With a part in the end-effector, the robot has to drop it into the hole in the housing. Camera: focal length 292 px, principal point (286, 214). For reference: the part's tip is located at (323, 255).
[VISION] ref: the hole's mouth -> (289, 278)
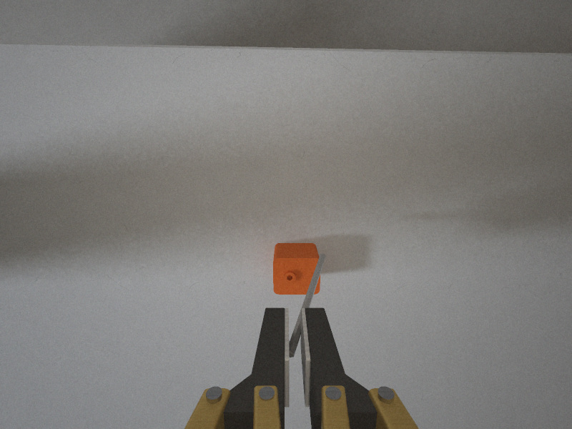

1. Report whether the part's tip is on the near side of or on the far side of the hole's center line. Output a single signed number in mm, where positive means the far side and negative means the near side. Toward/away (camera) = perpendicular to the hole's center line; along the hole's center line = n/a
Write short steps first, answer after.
Tip at (323, 255), hole at (289, 278)
Gap along the axis ≈ 14.5 mm
Pushed straight in, it lands at (320, 247)
Its miss has a component of 25.9 px to the near side
Scale that way ≈ 1.35 px/mm
Offset = 25.9 / 1.35 = 19.2 mm
Answer: -19.2
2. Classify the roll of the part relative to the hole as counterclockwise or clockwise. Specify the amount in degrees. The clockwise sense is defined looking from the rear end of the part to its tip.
Can't tell exactly from this view: probably between 11° clockwise and 35° counterclockwise. A closer look or another angle would help.
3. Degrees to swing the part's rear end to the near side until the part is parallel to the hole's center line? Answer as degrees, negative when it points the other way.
10
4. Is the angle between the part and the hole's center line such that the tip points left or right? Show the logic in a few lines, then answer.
Tip at (323, 255)
50 mm back along its center line: (303, 313)
If it were straight, that would be at (336, 296)
The difference has a component of 34.4 px left
At about 2.11 px/mm, that's 34.4 / 2.11 = 16.3 mm
Its rear end leans asin(16.3 / 50) = 19° that way, so its tip points right
Answer: right
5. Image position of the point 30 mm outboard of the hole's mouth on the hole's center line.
(290, 301)
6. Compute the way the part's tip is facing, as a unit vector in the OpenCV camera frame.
[0.30, -0.44, 0.85]
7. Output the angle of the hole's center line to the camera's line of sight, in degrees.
27°
